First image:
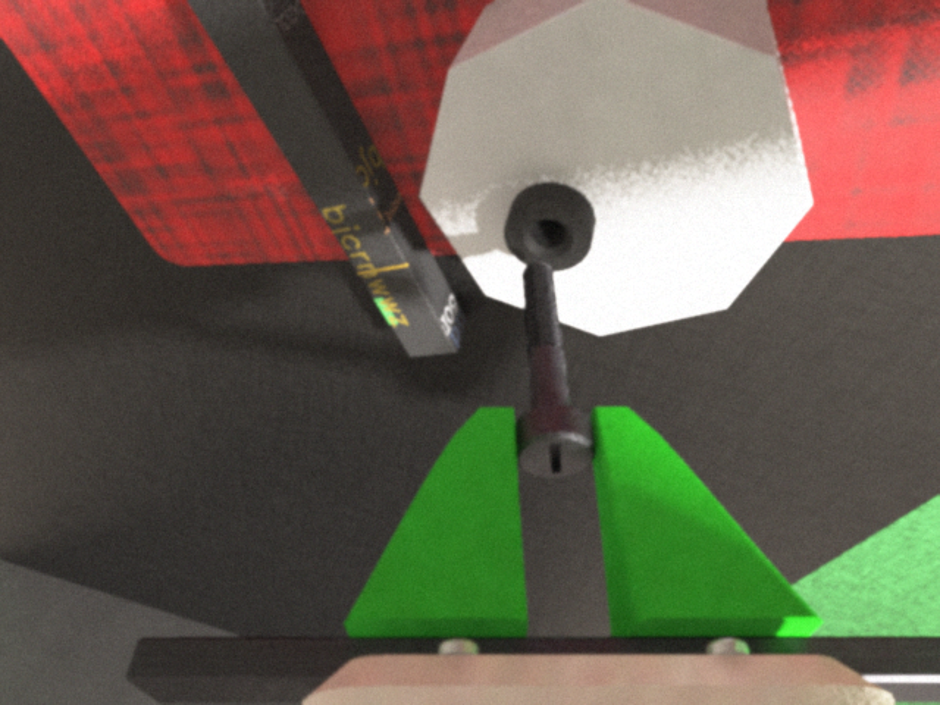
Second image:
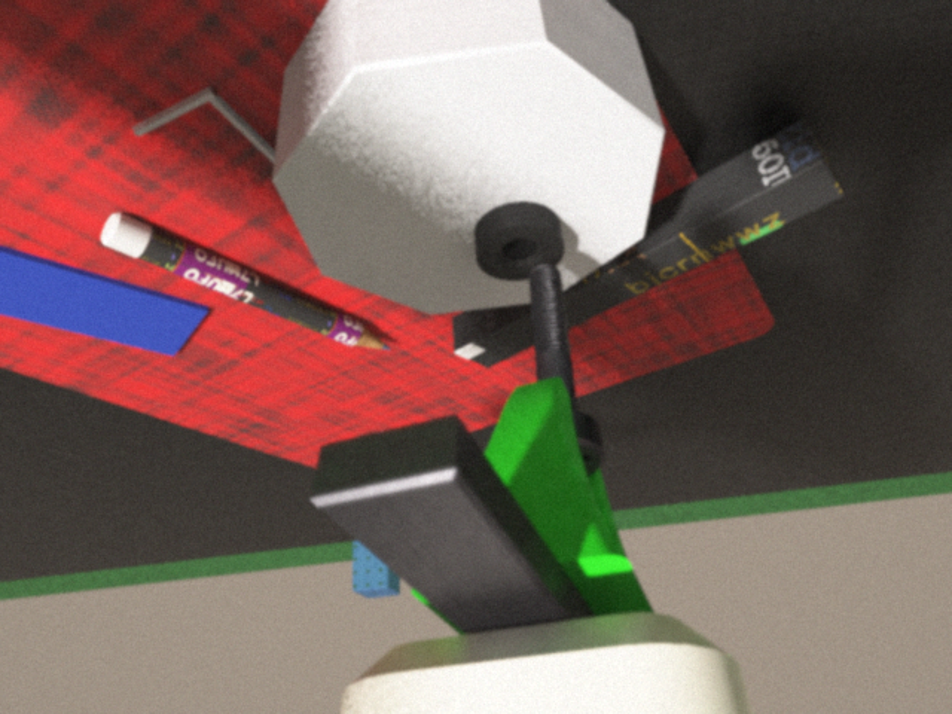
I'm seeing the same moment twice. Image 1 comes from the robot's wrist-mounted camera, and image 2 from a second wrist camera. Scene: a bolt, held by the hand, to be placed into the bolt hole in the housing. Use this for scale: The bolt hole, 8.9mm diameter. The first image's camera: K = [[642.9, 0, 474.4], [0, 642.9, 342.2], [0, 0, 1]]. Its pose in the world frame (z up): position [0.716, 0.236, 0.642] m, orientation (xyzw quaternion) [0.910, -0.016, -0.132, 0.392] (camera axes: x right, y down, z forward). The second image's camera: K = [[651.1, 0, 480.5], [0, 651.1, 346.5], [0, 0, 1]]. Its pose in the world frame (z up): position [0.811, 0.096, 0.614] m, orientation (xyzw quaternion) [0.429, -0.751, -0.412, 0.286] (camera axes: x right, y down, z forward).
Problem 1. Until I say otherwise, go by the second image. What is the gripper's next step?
Tilt the bolt's rear end 2° to the right and 13° further from the camera, pivoting on its tip. Shift the bolt 5.2 mm to the left. Then slide it straight in.
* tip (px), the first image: (537, 273)
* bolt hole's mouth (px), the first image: (547, 237)
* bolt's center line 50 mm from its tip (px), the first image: (554, 449)
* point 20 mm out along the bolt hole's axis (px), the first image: (533, 292)
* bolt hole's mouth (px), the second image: (520, 254)
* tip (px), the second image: (545, 276)
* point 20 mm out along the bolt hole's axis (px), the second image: (529, 324)
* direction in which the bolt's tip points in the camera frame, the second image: [0.00, -0.74, 0.67]
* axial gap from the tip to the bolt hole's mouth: 7.5 mm
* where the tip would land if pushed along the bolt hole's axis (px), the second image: (541, 251)
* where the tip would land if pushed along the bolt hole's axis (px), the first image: (542, 253)
